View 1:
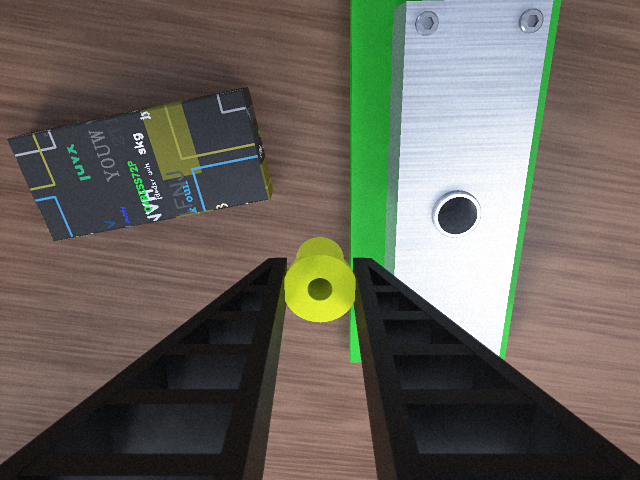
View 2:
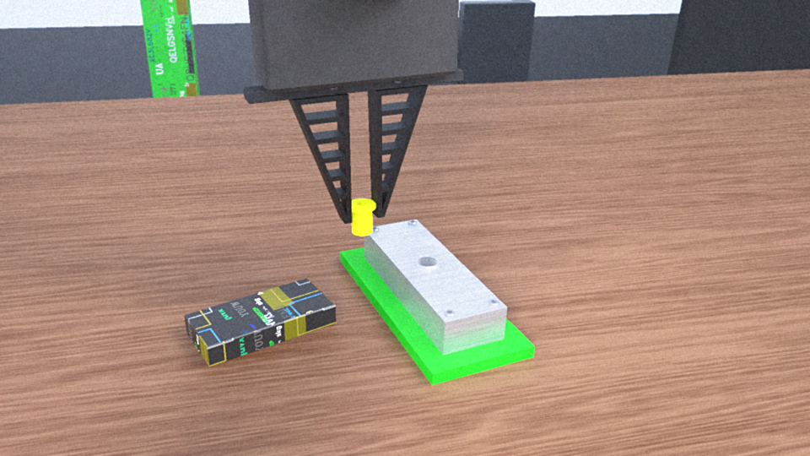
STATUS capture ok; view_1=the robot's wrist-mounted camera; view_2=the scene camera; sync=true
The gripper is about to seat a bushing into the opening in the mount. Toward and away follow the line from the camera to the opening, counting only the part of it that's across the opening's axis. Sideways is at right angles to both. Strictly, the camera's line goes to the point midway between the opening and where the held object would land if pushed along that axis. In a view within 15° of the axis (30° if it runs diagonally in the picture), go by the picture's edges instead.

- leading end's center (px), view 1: (319, 259)
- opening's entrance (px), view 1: (457, 215)
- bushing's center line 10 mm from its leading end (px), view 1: (319, 276)
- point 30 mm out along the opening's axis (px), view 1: (493, 255)
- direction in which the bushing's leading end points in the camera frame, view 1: [0.00, -0.34, 0.94]
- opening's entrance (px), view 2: (427, 261)
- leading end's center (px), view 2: (362, 231)
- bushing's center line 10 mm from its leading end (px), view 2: (361, 215)
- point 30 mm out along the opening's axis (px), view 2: (429, 217)
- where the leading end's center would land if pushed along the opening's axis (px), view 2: (362, 275)
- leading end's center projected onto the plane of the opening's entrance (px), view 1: (318, 220)
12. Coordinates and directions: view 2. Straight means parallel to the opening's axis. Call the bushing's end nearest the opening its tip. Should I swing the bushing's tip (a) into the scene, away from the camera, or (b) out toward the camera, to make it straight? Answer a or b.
a
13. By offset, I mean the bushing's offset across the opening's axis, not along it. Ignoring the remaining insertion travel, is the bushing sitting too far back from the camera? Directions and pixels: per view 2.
No.
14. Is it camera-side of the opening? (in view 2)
Yes.
